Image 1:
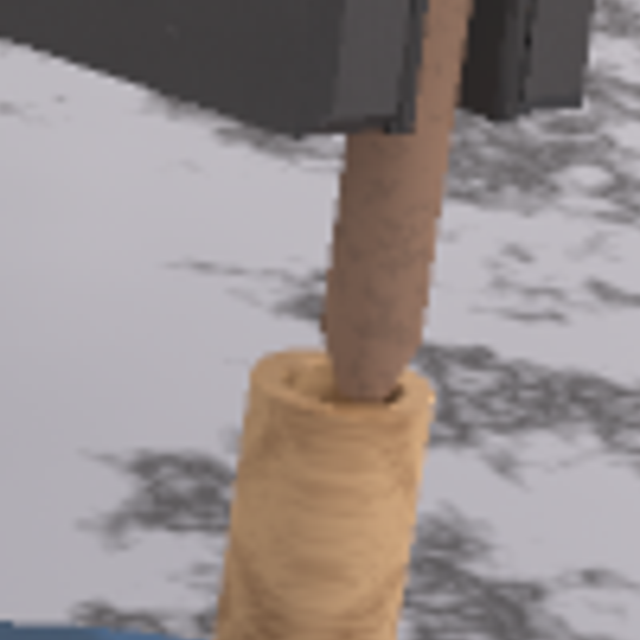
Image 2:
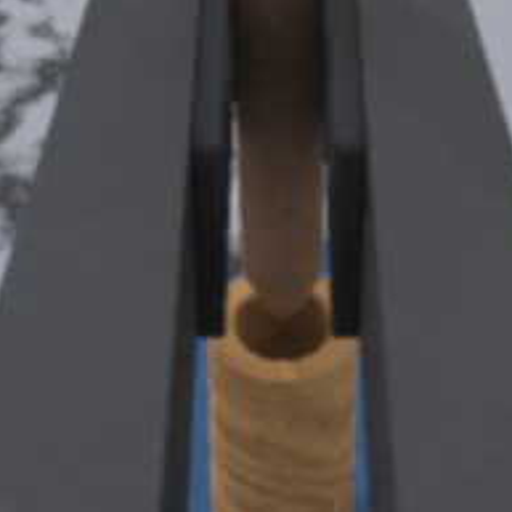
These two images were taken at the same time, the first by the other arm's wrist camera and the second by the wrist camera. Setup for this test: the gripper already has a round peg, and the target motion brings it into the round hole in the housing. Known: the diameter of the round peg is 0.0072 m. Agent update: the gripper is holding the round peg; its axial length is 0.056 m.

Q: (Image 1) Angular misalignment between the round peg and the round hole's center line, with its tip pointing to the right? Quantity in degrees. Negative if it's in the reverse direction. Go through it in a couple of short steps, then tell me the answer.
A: Tip at (362, 392)
10 mm back along its center line: (381, 256)
If it were straight, that would be at (383, 258)
The difference has a component of 1.6 px to the left
At about 14.45 px/mm, that's 1.6 / 14.45 = 0.1 mm
Its top leans asin(0.1 / 10) = 1° that way, so its tip points to the right
Final answer: 1
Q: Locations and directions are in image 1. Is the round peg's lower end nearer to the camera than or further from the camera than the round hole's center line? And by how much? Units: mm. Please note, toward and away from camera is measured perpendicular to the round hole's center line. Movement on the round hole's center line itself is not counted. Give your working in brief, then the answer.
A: Image 1: tip at (362, 392), round hole at (342, 383)
Image 2: tip at (283, 301), round hole at (283, 322)
Let g be the gap along the axis, d the offset away from image 1's camera, and s the offset to the right in image 1
s ≈ 1.5 mm
In image 1 it looks -0.4 mm out along the axis: 0.93 g + 0.36 d = -0.4
In image 2 it looks 1.7 mm out along the axis: 0.72 g - 0.53 d + 0.46 s = 1.7
Solving: g = 0.2 mm, d = -1.6 mm
Final answer: nearer, 1.6 mm
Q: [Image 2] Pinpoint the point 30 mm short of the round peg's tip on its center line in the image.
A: (278, 18)
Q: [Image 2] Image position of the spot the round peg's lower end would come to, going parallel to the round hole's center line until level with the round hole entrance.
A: (283, 302)
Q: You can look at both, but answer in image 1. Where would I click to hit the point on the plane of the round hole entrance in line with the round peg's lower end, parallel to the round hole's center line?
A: (362, 395)
